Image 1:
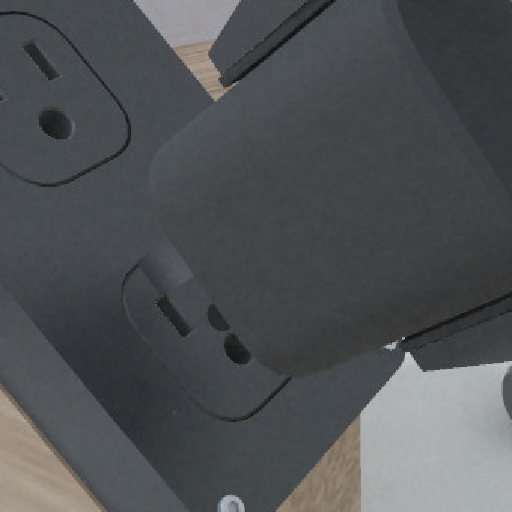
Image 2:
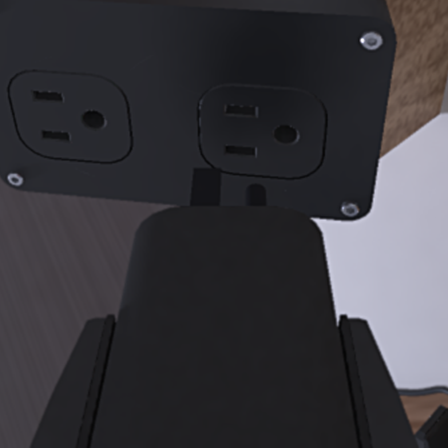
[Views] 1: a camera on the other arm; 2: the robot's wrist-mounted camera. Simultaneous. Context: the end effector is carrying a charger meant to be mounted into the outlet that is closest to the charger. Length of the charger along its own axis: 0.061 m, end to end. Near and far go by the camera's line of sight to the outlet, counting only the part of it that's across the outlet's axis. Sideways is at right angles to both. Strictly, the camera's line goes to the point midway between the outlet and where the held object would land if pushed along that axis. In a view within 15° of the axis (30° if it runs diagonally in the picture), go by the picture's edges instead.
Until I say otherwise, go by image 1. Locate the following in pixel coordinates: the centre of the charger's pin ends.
[196, 286]
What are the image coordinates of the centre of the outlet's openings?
[218, 320]
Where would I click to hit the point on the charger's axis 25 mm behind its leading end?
[300, 222]
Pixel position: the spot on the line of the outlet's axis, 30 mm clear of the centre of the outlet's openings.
[323, 236]
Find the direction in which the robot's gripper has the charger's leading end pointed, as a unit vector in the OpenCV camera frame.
[-0.64, 0.35, 0.69]
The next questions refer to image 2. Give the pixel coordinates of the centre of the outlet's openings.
[261, 133]
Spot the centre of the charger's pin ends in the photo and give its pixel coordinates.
[230, 189]
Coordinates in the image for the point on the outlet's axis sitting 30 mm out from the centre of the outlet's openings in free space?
[249, 243]
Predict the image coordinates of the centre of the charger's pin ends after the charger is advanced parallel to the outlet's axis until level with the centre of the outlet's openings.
[235, 156]
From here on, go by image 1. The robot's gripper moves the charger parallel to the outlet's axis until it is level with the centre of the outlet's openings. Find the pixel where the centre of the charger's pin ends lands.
[164, 314]
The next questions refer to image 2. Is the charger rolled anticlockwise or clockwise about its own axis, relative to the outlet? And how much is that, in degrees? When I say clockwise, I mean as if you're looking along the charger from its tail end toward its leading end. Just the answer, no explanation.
0°
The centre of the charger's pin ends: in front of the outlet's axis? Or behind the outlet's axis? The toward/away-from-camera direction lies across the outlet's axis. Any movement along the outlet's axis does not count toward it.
behind
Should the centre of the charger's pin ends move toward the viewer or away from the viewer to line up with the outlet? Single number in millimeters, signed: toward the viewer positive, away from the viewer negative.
8
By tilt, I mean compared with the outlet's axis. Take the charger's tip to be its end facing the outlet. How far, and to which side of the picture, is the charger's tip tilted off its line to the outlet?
6° to the left
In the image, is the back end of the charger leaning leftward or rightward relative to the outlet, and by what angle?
Rightward, 6°
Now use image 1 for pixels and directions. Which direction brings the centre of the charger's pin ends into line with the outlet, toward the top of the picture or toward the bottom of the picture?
down
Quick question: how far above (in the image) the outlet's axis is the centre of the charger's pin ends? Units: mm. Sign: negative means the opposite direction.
6
